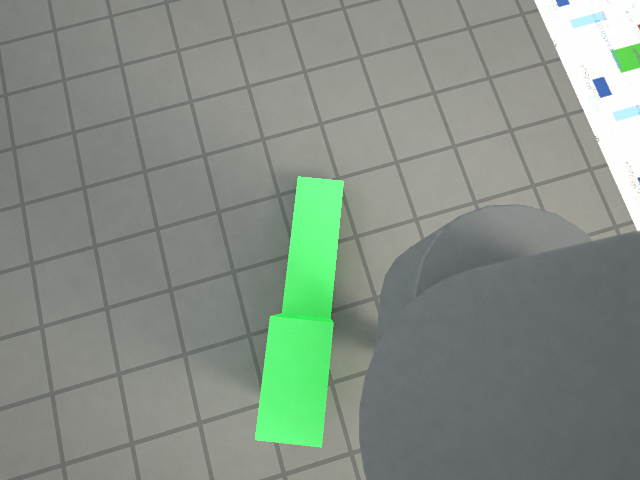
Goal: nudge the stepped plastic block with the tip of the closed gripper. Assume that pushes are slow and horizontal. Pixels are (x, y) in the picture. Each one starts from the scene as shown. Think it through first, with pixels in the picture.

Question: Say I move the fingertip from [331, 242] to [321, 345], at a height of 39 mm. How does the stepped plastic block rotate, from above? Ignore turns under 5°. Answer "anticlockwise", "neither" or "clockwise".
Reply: Center of mass: [303, 330]
Looking along the push, its line passes 10 mm left of the center of mass.
Pushing on the left turns it clockwise.
Answer: clockwise

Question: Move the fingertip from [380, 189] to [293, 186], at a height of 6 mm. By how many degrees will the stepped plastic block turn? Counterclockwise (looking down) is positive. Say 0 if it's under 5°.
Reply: Center of mass: [303, 330]
Looking along the push, its line passes 88 mm right of the center of mass.
Pushing on the right turns it counterclockwise.
Answer: 20
